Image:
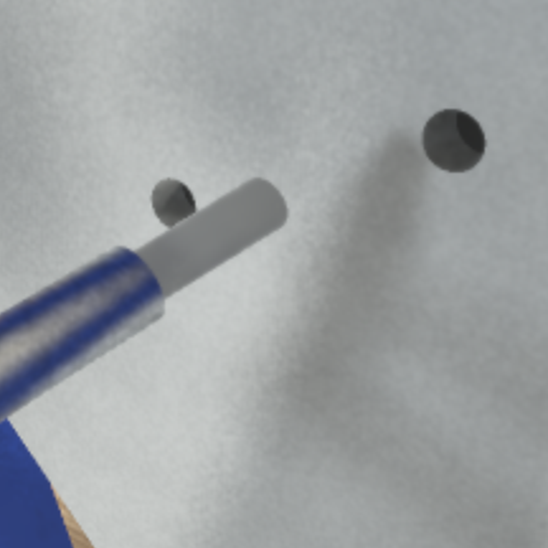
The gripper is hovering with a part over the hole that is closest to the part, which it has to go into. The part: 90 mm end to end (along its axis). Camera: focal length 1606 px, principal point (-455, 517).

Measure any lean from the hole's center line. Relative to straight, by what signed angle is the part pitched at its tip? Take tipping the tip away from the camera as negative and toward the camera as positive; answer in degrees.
+17°

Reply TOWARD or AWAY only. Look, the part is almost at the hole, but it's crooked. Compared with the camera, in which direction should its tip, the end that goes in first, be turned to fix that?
AWAY

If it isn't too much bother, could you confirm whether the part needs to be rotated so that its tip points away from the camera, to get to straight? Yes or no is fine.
Yes

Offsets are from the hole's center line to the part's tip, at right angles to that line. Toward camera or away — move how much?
5 mm toward the camera.

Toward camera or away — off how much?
5 mm away from the camera.

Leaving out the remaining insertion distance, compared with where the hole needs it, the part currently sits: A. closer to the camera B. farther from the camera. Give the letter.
B

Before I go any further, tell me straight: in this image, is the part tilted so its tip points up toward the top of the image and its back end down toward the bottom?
Yes

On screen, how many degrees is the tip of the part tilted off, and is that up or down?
4°, up

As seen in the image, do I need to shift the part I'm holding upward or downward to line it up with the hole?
downward

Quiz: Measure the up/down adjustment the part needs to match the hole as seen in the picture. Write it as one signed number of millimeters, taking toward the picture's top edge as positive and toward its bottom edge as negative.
-3 mm

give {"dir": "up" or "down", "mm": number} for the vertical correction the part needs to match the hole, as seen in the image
{"dir": "down", "mm": 3}
